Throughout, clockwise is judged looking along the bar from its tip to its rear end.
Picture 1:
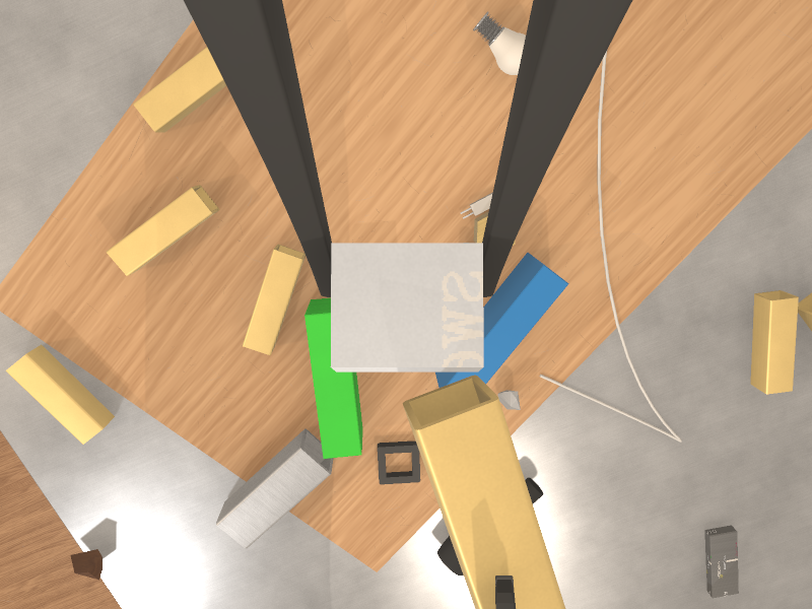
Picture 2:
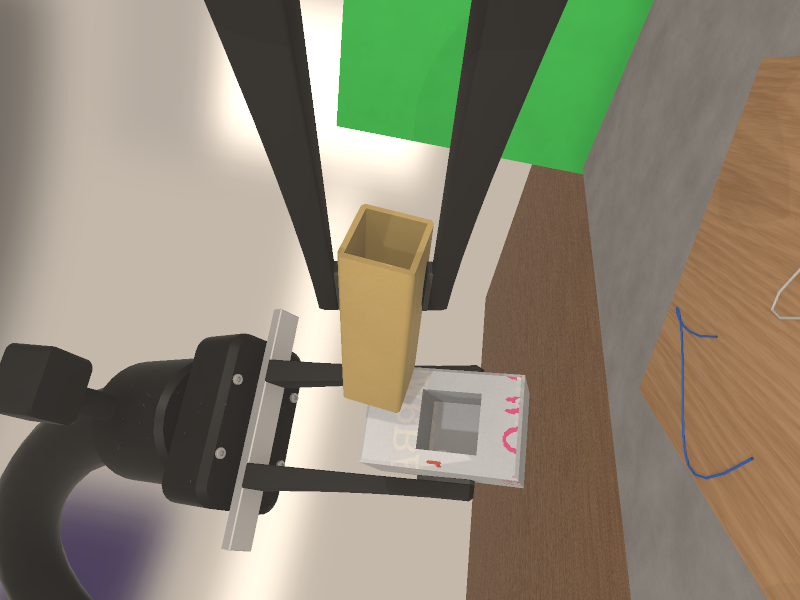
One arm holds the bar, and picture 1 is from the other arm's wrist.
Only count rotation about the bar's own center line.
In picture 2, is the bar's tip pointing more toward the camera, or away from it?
Away
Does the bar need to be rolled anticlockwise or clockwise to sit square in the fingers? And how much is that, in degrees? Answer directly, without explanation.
18 degrees clockwise
